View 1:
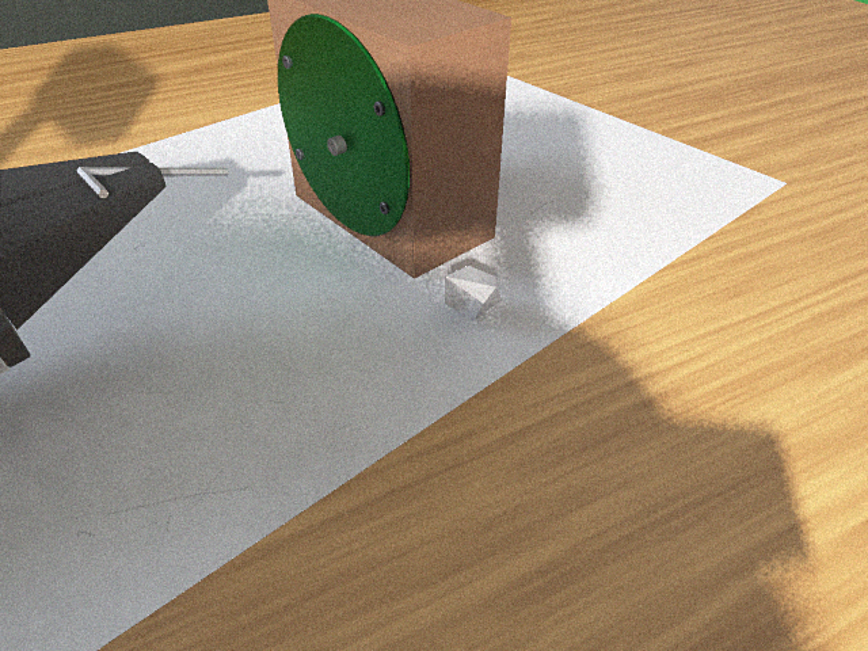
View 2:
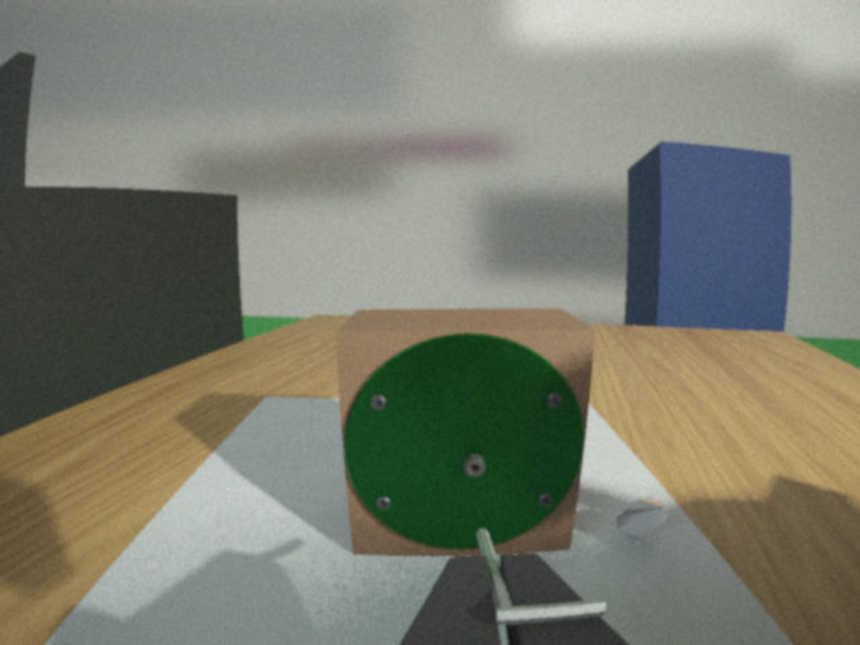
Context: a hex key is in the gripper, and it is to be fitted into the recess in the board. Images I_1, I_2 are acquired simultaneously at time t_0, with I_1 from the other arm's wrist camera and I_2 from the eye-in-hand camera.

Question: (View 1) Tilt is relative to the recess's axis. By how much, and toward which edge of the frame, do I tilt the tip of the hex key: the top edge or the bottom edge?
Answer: 17° toward the top edge
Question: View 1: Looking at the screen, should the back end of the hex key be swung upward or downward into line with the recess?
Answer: downward
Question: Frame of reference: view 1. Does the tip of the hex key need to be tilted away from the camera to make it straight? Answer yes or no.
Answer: no
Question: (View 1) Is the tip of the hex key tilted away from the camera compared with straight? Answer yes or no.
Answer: yes
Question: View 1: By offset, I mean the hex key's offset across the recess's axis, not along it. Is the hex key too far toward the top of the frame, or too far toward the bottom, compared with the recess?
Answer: Too far toward the top
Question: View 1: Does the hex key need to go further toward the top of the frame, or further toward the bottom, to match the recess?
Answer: Further toward the bottom
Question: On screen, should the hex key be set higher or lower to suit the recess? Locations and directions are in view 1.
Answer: lower
